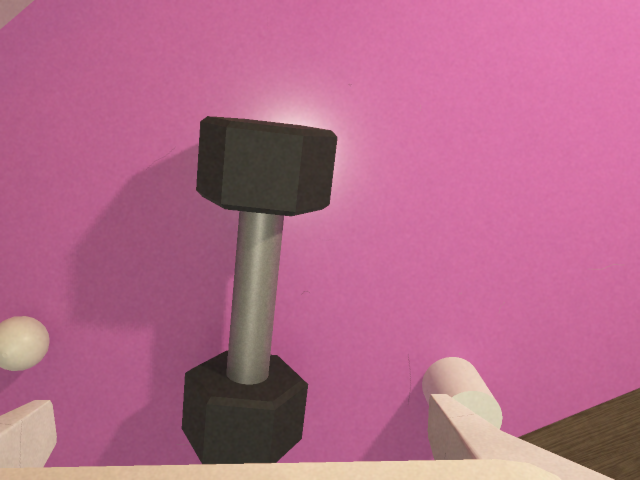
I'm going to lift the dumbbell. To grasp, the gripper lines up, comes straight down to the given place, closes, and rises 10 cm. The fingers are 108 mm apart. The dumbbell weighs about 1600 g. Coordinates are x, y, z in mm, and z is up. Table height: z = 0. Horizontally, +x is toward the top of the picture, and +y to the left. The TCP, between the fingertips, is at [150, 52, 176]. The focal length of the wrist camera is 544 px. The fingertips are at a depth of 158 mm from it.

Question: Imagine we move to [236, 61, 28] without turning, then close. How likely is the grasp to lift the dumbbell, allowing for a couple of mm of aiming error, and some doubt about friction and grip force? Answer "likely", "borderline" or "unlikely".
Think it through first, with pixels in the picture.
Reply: Open fingertips: [147, 111] and [357, 110]
Their height above the table: 28 mm
Way in: clear.
The fingers overlap it by 33 mm from their tips.
They meet a corner or a slope.
That's too steep for friction to hold.
Answer: unlikely

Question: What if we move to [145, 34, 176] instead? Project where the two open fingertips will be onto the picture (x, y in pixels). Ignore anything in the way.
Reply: [118, 437] and [487, 431]

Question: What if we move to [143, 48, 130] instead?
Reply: [124, 369] and [412, 365]

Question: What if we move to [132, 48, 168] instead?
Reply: [87, 459] and [432, 453]

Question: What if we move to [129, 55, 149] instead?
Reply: [87, 432] and [400, 427]

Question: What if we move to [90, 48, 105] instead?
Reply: [151, 453] and [395, 449]
